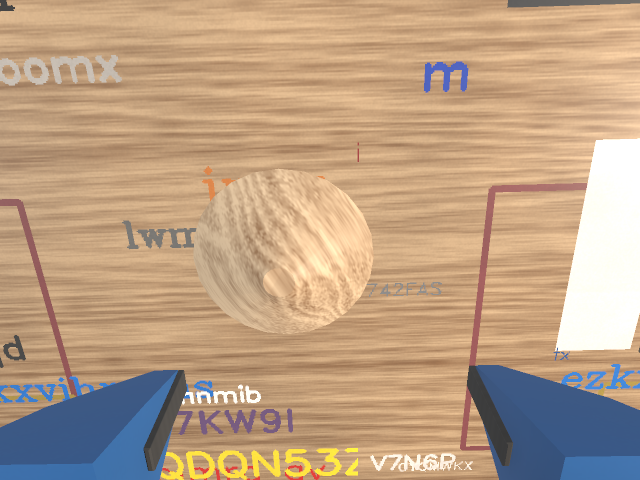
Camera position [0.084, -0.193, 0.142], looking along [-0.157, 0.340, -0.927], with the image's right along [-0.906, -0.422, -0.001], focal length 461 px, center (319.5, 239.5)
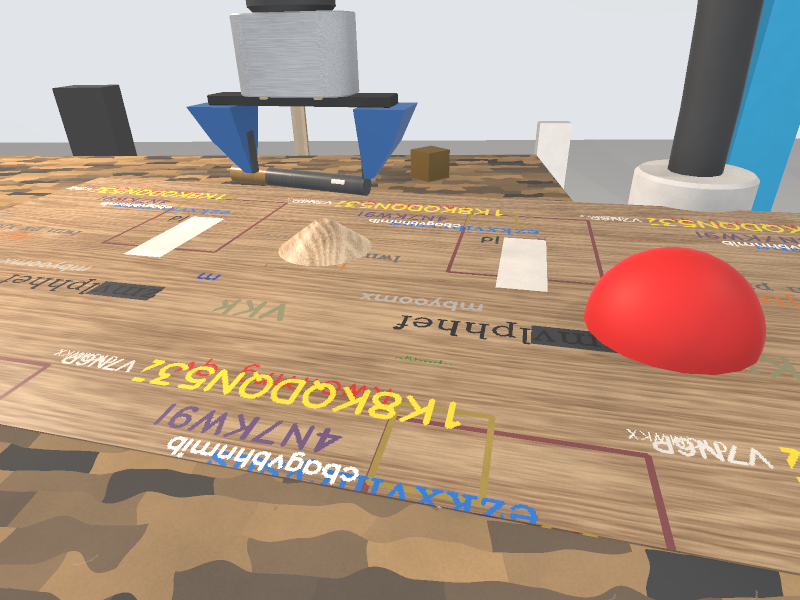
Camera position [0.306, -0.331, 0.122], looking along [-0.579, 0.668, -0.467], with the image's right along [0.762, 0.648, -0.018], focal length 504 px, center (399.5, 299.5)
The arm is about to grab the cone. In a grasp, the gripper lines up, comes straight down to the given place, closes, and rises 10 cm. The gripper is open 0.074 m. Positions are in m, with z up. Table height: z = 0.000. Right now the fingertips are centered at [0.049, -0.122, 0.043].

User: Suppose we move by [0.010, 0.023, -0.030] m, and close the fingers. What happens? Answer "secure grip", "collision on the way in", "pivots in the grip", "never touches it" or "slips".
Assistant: never touches it
